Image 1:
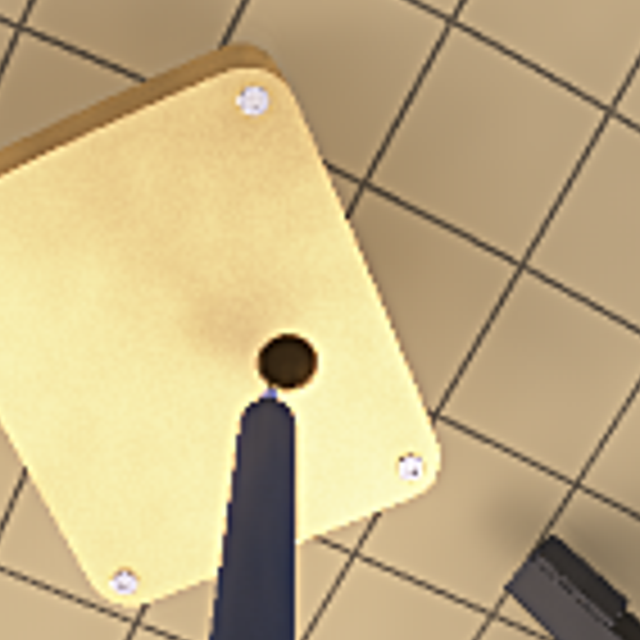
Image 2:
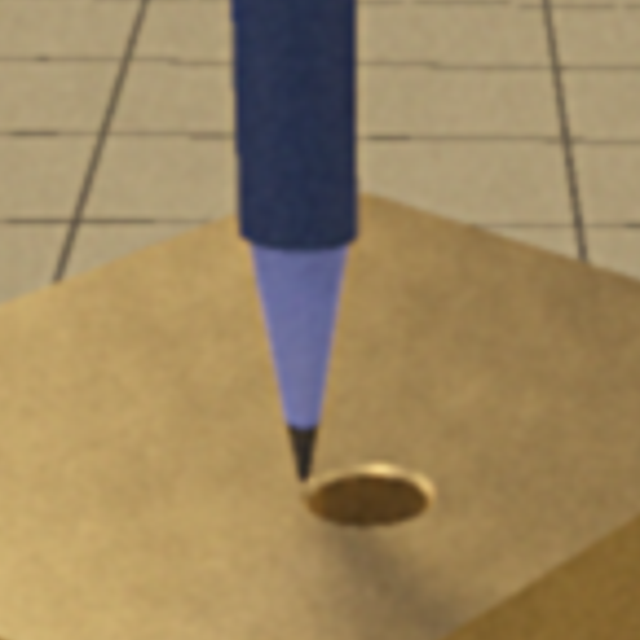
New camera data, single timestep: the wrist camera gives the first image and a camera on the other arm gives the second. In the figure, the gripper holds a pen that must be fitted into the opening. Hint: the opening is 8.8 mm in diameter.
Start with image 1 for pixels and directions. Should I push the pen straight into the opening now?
Not yet. Swing the pen's tail end 3 deg to the right and 4 deg away from the viewer, pivoting on its leading end. Shift the pen 3.3 mm to the right and 3.3 mm toward the viewer. Then push it straight in.
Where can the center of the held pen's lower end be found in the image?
(270, 388)
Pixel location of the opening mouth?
(287, 363)
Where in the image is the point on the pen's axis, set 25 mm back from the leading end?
(266, 440)
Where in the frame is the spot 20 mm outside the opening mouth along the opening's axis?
(295, 409)
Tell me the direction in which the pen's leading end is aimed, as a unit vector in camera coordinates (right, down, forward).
[0.04, -0.46, 0.89]
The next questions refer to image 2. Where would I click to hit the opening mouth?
(368, 495)
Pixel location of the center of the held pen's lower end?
(303, 479)
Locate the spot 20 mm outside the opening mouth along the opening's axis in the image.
(357, 238)
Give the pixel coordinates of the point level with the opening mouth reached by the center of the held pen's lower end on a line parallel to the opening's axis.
(304, 490)
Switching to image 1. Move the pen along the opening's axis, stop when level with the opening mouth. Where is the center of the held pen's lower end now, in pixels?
(269, 386)
